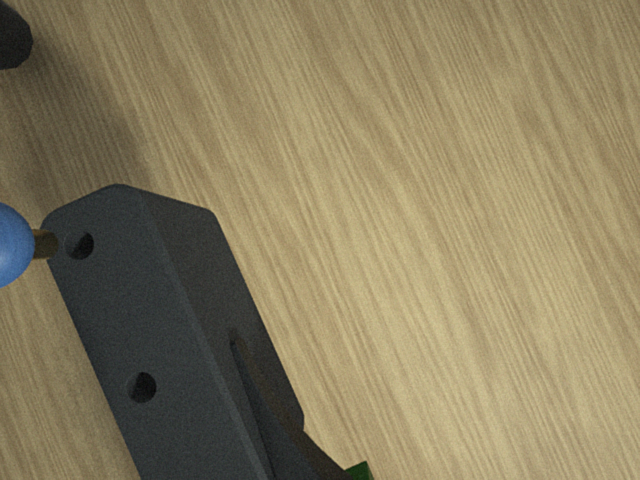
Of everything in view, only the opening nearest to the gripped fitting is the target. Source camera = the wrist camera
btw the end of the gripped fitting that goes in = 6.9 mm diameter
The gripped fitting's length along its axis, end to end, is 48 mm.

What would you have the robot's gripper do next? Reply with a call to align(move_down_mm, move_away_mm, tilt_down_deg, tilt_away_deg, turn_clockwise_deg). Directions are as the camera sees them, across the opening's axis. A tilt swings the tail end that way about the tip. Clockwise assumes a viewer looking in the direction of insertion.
align(0.0, 0.0, 0, 0, 0)

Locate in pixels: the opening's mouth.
x=78, y=244

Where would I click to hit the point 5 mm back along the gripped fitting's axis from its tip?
x=20, y=244

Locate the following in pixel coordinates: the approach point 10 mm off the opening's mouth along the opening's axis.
x=39, y=244

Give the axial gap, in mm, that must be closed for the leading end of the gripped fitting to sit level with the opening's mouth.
8.9 mm

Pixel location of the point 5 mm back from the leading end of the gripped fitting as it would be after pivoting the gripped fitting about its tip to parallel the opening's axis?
x=20, y=244

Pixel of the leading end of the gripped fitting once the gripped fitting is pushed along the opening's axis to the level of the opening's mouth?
x=78, y=244

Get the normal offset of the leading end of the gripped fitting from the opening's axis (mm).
0.0 mm
